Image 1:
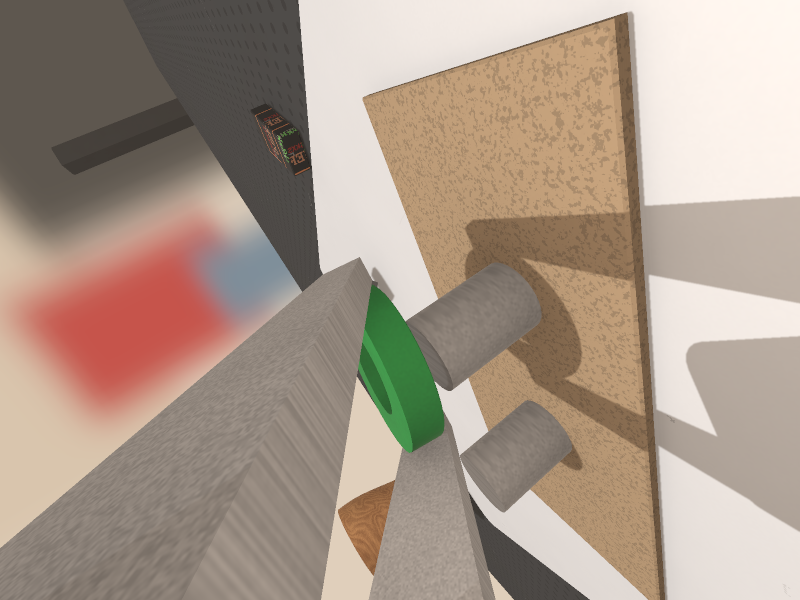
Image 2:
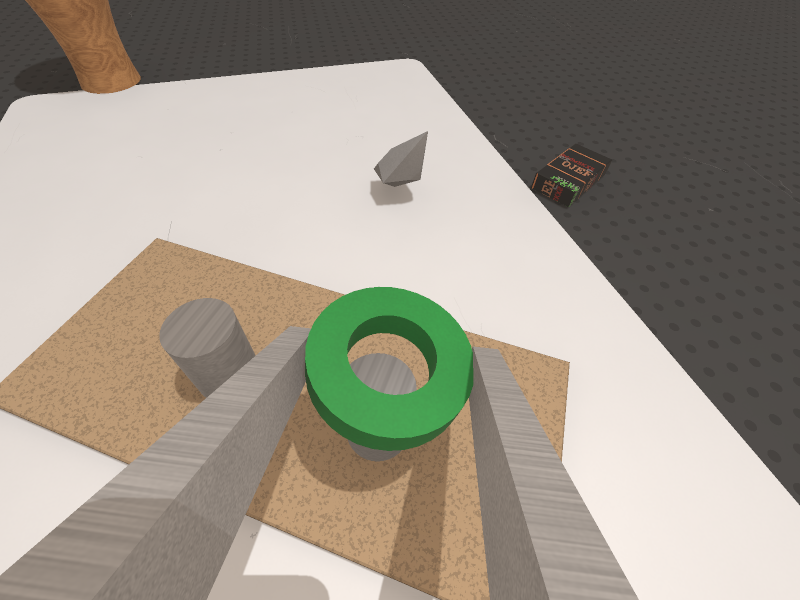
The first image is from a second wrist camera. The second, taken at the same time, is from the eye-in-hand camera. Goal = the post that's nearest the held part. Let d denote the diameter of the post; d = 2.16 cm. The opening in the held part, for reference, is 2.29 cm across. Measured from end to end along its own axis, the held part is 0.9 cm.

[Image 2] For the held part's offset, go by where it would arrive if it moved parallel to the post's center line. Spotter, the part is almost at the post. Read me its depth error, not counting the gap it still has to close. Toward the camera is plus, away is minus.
-2.7 mm
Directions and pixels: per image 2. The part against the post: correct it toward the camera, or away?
toward the camera
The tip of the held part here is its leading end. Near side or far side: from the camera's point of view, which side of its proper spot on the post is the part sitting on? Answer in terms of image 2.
Far side
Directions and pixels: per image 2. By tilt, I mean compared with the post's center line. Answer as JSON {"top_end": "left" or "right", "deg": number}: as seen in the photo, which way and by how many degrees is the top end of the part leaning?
{"top_end": "right", "deg": 9}
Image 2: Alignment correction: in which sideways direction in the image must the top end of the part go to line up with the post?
Left
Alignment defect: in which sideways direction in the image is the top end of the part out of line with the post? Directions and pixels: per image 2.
Right
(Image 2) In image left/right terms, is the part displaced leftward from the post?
No
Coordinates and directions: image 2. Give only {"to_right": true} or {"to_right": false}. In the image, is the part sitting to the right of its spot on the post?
{"to_right": true}
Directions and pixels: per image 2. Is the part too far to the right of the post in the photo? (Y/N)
Y
